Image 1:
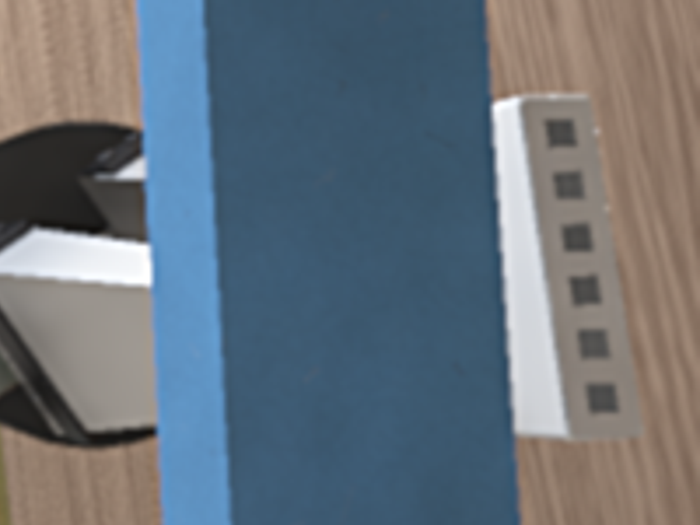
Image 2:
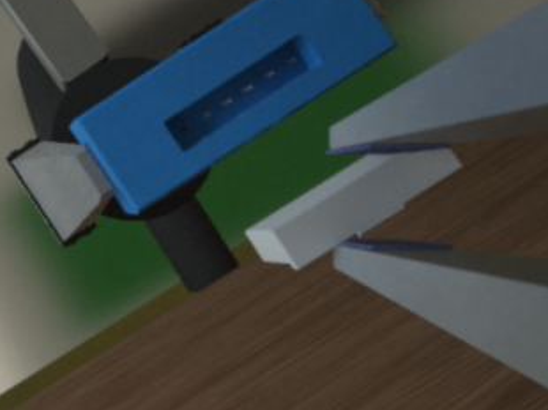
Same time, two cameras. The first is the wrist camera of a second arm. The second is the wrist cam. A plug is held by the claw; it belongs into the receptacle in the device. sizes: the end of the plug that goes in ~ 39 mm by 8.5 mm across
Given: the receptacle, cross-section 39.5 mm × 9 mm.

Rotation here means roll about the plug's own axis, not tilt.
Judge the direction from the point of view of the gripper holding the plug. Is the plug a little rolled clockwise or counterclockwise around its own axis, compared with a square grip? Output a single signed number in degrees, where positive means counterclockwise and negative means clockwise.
31
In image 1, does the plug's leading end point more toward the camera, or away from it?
toward
